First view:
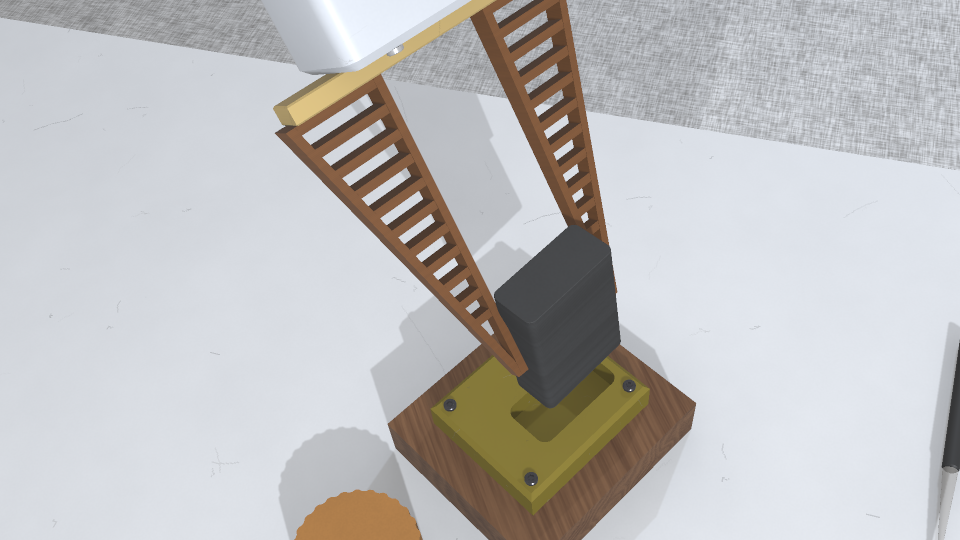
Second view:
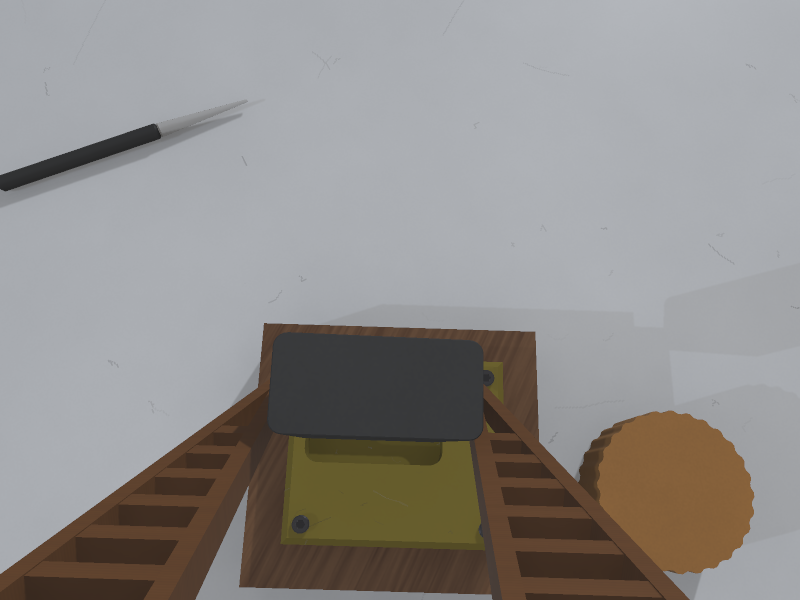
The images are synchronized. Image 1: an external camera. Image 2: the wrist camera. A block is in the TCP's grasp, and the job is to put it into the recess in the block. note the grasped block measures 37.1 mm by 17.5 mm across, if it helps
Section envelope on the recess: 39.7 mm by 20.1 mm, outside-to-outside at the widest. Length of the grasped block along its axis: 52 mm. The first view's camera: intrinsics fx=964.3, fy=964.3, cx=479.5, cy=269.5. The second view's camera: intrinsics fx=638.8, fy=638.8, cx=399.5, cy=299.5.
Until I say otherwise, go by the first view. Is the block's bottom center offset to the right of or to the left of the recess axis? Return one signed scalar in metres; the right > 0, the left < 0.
0.003

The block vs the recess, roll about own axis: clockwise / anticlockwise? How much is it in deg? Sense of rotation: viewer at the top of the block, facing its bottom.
0°

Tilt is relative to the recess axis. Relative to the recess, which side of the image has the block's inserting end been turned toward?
Right

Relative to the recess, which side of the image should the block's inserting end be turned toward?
Left

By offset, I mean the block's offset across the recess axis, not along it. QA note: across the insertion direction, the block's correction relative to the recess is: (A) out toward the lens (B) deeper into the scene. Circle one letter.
B
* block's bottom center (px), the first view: (569, 361)
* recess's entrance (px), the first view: (562, 394)
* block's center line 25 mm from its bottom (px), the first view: (562, 321)
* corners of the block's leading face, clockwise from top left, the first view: (514, 382), (587, 314), (623, 340), (550, 411)
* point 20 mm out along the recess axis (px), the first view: (562, 366)
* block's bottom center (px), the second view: (370, 404)
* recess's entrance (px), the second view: (374, 428)
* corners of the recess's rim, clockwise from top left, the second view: (308, 391), (442, 395), (442, 465), (303, 461)
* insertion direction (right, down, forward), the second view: [-0.01, 0.29, 0.96]
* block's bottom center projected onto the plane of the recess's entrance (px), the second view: (372, 416)
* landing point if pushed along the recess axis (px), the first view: (570, 398)
